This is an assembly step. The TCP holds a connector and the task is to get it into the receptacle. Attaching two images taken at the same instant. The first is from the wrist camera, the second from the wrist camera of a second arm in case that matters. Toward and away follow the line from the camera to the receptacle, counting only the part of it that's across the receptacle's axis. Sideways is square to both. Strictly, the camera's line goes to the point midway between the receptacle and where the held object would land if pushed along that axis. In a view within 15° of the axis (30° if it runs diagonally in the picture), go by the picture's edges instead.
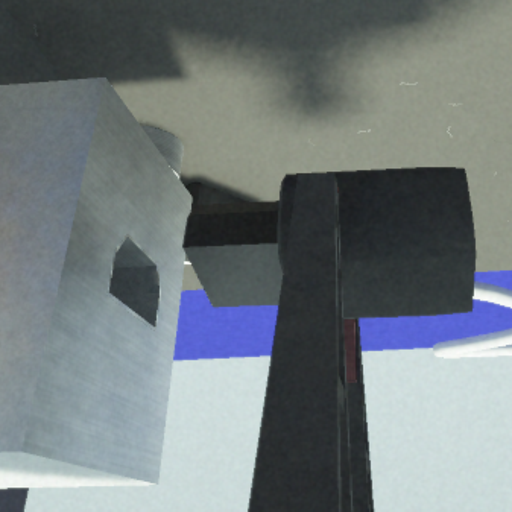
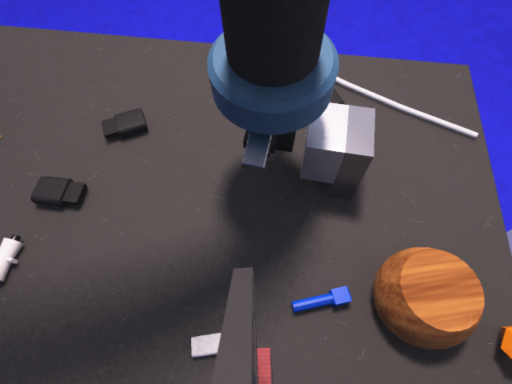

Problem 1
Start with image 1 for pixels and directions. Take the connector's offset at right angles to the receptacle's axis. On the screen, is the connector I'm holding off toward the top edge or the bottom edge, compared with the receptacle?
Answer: top
